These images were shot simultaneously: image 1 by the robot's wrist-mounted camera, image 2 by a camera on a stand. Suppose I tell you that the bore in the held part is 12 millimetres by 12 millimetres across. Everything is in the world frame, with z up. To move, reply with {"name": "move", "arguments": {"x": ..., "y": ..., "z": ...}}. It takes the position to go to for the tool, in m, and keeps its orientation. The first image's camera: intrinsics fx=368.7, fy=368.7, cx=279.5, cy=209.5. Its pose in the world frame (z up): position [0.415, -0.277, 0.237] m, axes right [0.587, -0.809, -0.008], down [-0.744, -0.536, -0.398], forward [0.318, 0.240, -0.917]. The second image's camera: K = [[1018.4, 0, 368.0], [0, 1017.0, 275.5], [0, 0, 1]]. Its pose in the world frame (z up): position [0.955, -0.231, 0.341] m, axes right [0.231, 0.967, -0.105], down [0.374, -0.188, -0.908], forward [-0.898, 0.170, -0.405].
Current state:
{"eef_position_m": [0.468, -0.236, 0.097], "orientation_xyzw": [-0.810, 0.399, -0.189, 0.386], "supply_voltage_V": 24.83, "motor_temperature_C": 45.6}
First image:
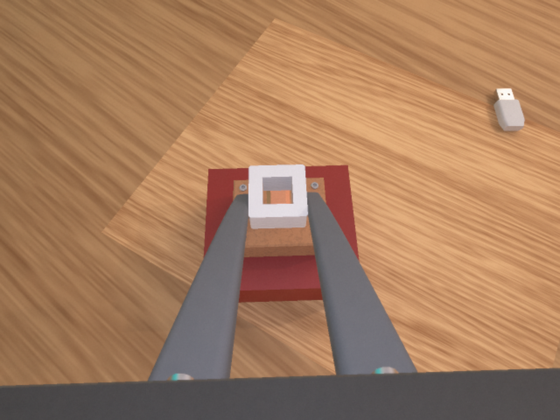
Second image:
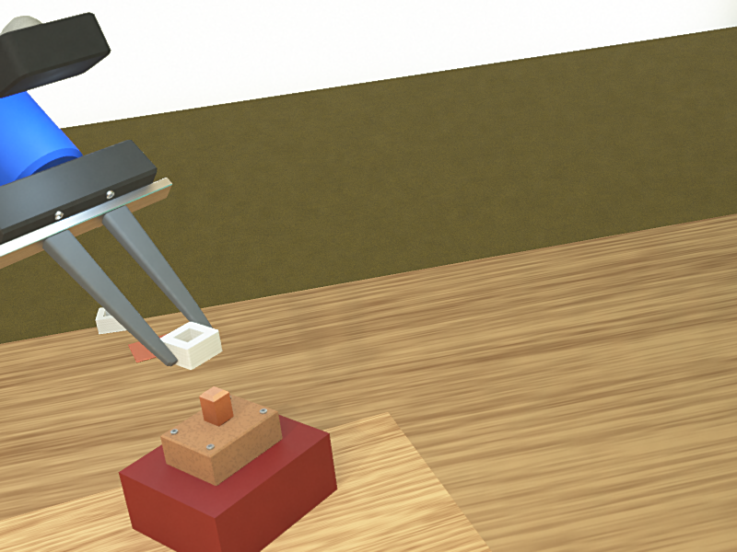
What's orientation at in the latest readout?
[-0.810, 0.399, -0.189, 0.386]
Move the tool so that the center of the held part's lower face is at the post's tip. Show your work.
Now at [0.468, -0.236, 0.097]
Move by [0.010, 0.007, -0.018]
x: 0.468 + 0.010 = 0.478
y: -0.236 + 0.007 = -0.229
z: 0.097 - 0.018 = 0.079
Answer: {"name": "move", "arguments": {"x": 0.478, "y": -0.229, "z": 0.079}}
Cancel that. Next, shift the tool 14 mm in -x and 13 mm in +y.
{"name": "move", "arguments": {"x": 0.454, "y": -0.223, "z": 0.097}}
